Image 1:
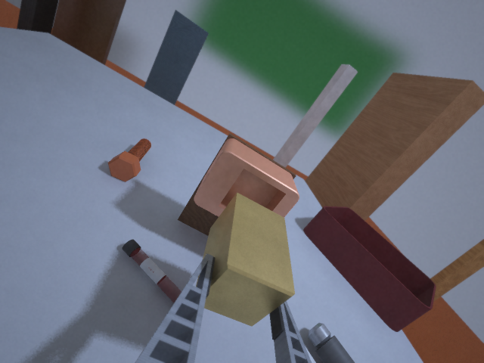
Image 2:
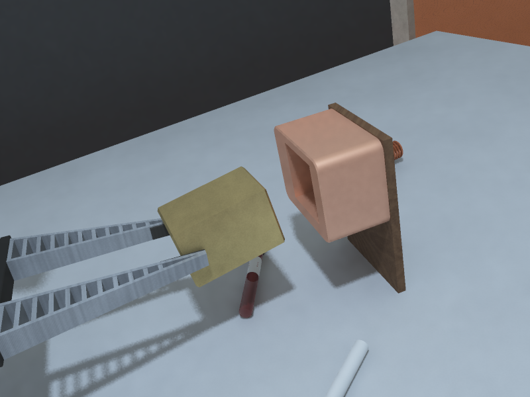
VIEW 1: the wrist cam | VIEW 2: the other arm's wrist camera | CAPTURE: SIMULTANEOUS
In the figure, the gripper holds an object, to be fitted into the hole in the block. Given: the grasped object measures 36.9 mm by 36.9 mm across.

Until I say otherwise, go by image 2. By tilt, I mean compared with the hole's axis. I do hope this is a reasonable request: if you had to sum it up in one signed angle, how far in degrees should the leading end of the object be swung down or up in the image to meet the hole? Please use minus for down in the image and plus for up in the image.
-8°
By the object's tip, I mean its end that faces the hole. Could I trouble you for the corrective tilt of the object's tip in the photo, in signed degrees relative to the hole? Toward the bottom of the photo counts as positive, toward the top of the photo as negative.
+8°
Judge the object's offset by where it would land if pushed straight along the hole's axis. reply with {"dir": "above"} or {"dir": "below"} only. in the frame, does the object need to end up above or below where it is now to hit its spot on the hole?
{"dir": "above"}
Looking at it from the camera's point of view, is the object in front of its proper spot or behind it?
behind
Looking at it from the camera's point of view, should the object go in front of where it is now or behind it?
front
